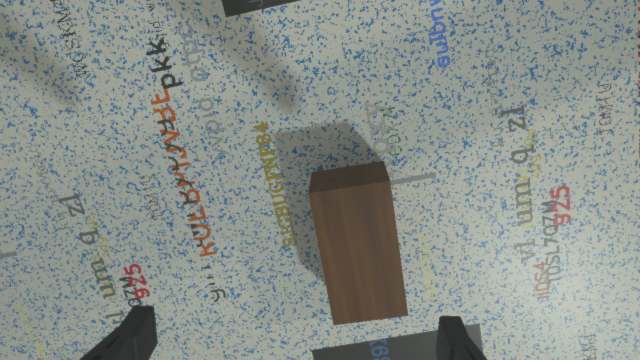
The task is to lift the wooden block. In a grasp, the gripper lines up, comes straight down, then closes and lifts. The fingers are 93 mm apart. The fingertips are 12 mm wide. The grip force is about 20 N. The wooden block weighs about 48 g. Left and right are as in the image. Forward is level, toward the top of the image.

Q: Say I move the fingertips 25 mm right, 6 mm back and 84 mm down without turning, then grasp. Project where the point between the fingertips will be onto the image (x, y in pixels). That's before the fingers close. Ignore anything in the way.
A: (359, 238)

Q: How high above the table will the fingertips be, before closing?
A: 13 mm

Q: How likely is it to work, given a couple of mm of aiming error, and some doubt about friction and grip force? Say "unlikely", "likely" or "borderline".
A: likely

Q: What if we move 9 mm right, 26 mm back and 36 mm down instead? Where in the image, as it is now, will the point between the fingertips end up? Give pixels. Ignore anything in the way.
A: (324, 329)

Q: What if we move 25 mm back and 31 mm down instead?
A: (302, 336)

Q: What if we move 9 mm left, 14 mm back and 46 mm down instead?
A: (283, 292)
